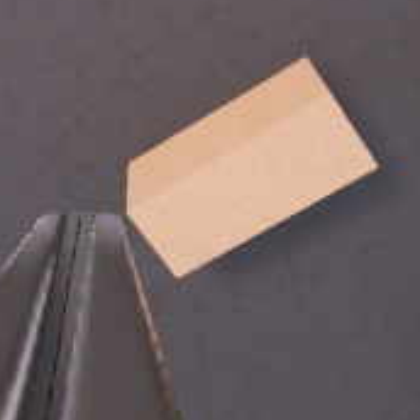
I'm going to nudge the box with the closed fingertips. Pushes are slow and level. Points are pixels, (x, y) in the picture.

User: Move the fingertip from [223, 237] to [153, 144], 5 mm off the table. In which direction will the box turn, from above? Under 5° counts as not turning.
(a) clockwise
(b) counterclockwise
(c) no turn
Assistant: a
